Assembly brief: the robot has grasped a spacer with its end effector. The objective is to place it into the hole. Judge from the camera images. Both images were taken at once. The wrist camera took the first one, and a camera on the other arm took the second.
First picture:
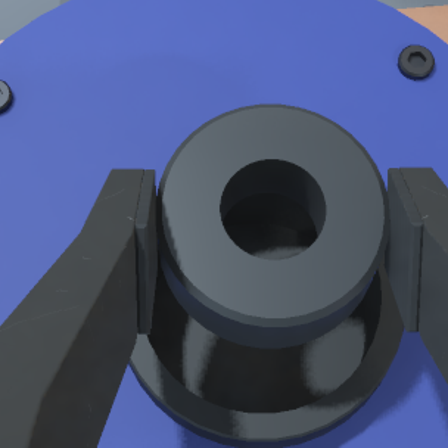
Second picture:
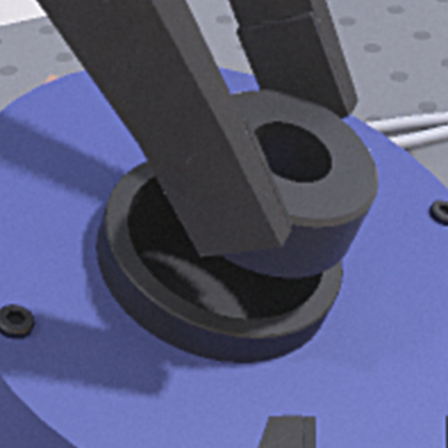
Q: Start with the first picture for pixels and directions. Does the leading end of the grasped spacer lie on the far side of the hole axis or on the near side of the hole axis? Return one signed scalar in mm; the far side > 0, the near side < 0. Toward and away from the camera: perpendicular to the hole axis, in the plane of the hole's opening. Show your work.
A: The first picture: leading end at (268, 239), hole at (260, 290)
The second picture: leading end at (267, 207), hole at (228, 238)
Let g be the gap along the axis, d the offset away from the first picture's camera, and s the offset to the right in the first picture
s ≈ 0.3 mm
In the first picture it looks 8.0 mm out along the axis: 0.27 g + 0.96 d = 8.0
In the second picture it looks 8.3 mm out along the axis: 0.73 g - 0.15 d - 0.67 s = 8.3
Solving: g = 12.6 mm, d = 4.8 mm
Answer: +4.8
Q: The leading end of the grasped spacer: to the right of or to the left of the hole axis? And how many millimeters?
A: right, 0.3 mm
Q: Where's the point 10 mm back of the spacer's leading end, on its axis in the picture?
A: (271, 218)
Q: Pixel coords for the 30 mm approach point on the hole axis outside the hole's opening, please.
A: (266, 231)
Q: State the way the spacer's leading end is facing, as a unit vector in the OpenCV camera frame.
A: [-0.01, 0.42, 0.91]
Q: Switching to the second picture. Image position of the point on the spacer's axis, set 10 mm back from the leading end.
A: (284, 169)
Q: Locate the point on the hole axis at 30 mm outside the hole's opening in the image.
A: (276, 125)
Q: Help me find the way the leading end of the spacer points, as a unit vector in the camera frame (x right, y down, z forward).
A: [-0.34, 0.61, 0.72]
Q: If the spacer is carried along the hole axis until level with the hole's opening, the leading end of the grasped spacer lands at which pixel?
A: (247, 252)
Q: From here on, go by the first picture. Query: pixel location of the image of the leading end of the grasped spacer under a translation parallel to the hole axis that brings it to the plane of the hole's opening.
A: (265, 263)
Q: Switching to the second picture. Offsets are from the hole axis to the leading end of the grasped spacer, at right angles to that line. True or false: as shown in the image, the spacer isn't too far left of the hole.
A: True
